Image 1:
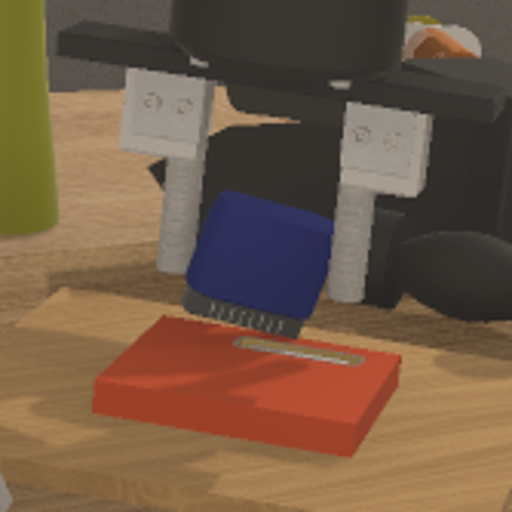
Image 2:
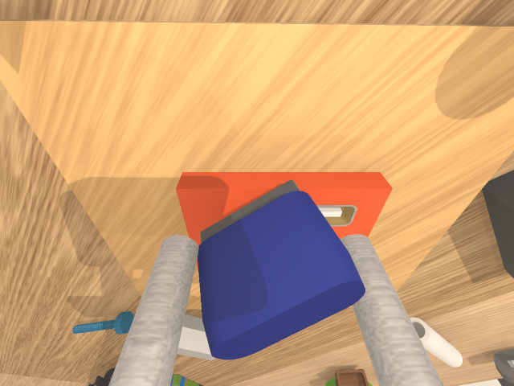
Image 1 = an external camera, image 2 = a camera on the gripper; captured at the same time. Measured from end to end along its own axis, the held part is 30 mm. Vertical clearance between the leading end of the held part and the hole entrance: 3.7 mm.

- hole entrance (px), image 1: [298, 351]
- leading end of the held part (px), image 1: [239, 320]
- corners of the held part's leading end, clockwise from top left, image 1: [178, 300], [291, 327], [298, 340], [185, 312]
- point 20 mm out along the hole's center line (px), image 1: [307, 273]
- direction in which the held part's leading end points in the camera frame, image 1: [-0.37, 0.89, 0.25]
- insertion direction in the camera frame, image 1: [-0.13, 0.96, 0.24]
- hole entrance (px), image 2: [303, 216]
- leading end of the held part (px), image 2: [250, 213]
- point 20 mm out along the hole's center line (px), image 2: [318, 275]
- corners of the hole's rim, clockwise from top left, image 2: [254, 207], [356, 206], [348, 224], [254, 225]
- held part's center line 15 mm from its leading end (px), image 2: [265, 257]
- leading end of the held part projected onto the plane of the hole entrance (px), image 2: [250, 204]
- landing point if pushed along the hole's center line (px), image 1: [237, 334]
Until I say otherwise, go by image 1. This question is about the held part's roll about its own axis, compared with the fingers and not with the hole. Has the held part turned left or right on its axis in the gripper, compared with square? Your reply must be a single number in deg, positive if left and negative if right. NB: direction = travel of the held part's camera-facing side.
-28
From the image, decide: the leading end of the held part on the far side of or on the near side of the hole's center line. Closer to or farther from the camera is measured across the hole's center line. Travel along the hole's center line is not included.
far side
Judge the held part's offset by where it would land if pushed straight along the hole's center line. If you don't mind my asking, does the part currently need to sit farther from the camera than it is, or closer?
closer
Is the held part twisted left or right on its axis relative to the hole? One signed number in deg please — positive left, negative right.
-28
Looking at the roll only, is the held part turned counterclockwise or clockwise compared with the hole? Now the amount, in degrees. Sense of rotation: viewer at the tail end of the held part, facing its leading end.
28° counterclockwise
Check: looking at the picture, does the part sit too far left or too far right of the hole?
Too far left
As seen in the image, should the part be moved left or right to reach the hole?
Right
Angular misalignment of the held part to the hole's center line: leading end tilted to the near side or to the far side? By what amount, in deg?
3° to the far side
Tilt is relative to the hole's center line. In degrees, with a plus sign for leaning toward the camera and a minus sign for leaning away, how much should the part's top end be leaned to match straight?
-3°
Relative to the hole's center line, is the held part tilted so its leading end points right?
no
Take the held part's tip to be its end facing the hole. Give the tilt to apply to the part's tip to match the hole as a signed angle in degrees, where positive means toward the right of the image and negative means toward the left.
+14°
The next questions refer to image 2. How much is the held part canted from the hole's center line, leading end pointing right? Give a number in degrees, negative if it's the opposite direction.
-14
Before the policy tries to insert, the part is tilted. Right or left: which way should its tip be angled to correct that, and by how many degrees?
Right, 14 degrees
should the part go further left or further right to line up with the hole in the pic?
further right
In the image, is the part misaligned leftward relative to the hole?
Yes
